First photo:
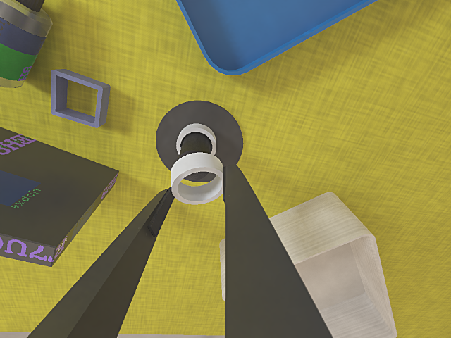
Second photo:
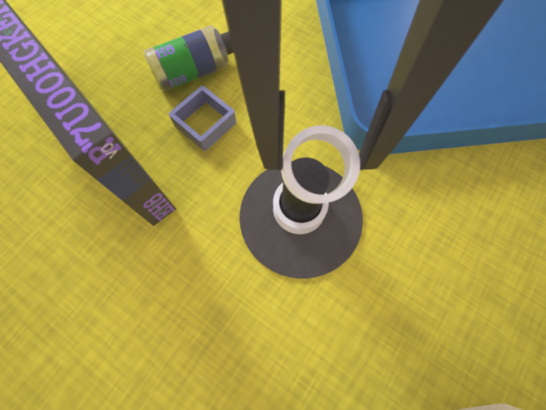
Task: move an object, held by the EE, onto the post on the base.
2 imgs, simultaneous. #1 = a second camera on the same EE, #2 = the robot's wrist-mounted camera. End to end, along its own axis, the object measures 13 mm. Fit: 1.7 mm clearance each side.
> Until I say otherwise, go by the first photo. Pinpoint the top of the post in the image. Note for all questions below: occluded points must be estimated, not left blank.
(193, 165)
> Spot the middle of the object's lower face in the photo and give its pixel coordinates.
(197, 172)
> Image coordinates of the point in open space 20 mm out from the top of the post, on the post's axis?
(191, 180)
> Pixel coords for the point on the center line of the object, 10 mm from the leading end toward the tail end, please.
(199, 183)
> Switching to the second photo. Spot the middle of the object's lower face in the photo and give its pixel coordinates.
(316, 168)
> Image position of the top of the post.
(306, 177)
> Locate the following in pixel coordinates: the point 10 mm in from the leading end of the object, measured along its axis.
(320, 165)
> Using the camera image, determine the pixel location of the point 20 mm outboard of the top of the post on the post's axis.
(310, 159)
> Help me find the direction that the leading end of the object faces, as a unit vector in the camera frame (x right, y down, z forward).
[-0.05, 0.02, 1.00]
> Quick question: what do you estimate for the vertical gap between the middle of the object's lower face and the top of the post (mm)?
11.8 mm
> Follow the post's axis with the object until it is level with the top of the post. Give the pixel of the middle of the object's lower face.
(313, 178)
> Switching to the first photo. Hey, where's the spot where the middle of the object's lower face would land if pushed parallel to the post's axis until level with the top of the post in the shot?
(198, 164)
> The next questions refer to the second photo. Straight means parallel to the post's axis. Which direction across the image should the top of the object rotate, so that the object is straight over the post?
Left
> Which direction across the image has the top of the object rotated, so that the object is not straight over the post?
Right
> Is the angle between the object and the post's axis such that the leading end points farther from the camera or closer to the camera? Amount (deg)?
farther, 17°
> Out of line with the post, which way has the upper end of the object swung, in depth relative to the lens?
Toward the lens
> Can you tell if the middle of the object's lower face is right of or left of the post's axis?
right
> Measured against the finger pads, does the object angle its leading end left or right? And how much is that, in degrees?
left, 3°
